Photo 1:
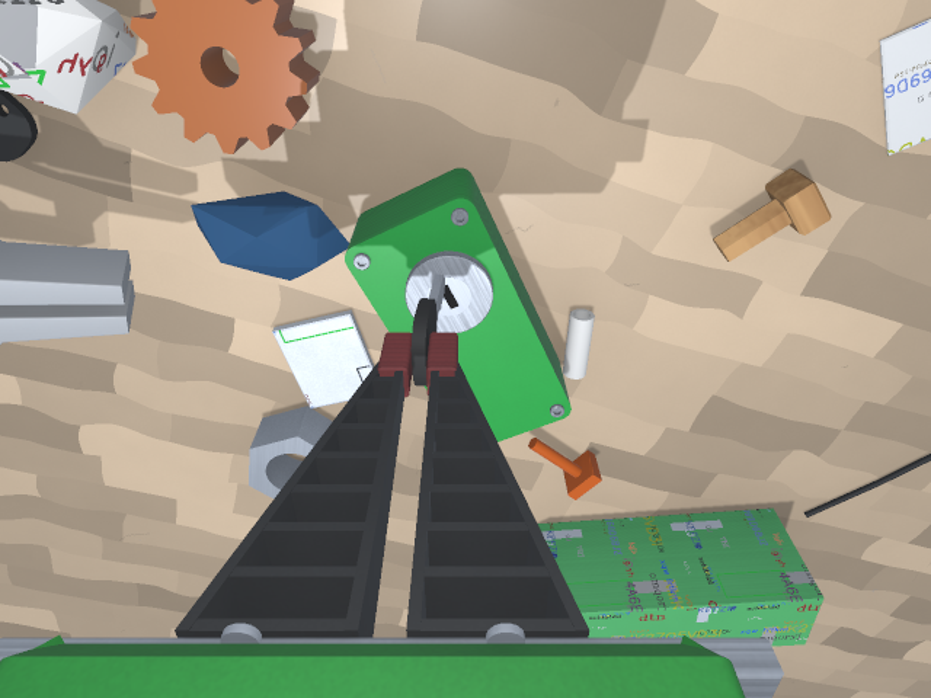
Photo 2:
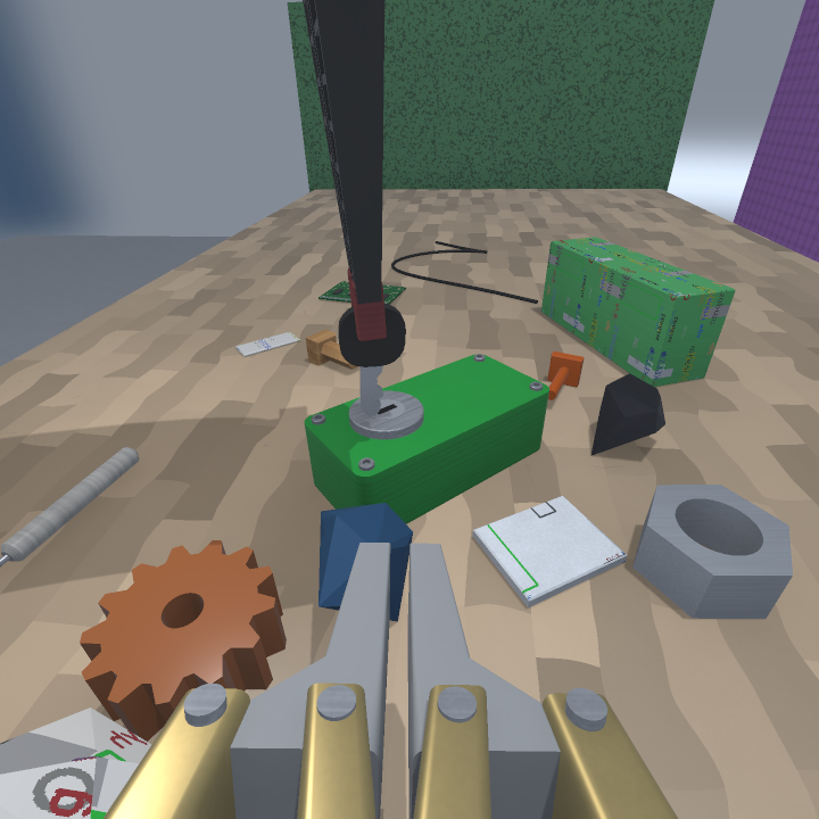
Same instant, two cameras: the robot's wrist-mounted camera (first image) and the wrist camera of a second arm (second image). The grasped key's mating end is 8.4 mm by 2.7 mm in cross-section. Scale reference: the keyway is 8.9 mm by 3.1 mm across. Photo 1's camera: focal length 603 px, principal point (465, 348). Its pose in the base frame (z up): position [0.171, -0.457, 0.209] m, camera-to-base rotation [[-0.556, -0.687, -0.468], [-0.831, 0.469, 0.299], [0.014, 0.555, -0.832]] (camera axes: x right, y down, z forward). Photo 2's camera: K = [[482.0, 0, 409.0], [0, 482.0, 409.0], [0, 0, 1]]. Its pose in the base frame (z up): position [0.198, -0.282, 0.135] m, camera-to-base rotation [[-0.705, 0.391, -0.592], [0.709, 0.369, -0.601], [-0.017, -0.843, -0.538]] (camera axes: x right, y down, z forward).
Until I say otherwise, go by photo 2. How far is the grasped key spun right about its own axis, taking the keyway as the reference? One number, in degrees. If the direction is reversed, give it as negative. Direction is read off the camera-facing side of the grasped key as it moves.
-25
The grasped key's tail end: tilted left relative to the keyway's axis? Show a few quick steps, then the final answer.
Tip at (372, 413)
30 mm back along its center line: (372, 345)
If it were straight, that would be at (366, 341)
The difference has a component of 5.1 px right
At about 2.9 px/mm, that's 5.1 / 2.9 = 1.8 mm
Its tail end leans asin(1.8 / 30) = 3° that way, so its tip points left
Answer: No
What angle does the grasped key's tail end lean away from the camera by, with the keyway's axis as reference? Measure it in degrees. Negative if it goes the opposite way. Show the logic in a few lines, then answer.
Tip at (372, 413)
30 mm back along its center line: (372, 345)
If it were straight, that would be at (366, 341)
The difference has a component of 3.8 px closer to the camera
At about 1.21 px/mm, that's 3.8 / 1.21 = 3.1 mm
Its tail end leans asin(3.1 / 30) = 6° that way, so its tip points farther from the camera
Answer: -6
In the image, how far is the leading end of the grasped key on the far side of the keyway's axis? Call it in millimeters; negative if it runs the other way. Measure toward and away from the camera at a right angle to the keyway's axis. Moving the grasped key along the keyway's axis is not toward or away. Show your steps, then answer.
Photo 2: tip at (372, 413), keyway at (386, 409)
Photo 1: tip at (440, 281), keyway at (449, 297)
Let g be the gap along the axis, d the offset away from photo 2's camera, and s the offset to the right in photo 2
s ≈ -5.6 mm
In photo 2 it looks -1.5 mm out along the axis: 0.84 g + 0.54 d + 0.01 s = -1.5
In photo 1 it looks -2.8 mm across the axis (right is positive): 1.0 d - 0.08 s = -2.8
Solving: g = 0.4 mm, d = -3.2 mm
Answer: -3.2
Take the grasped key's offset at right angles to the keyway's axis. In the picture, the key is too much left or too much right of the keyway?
Too much left
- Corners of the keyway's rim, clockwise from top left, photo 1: (438, 288), (447, 284), (459, 305), (450, 309)
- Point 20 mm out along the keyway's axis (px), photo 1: (448, 329)
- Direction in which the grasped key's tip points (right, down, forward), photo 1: [0.10, -0.59, 0.80]
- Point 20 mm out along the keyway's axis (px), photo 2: (384, 363)
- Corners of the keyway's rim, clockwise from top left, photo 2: (374, 411), (393, 403), (397, 407), (379, 414)
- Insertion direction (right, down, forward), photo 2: [0.02, 0.84, 0.54]
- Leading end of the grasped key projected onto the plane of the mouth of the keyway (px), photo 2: (372, 414)
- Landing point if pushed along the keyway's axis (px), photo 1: (440, 280)
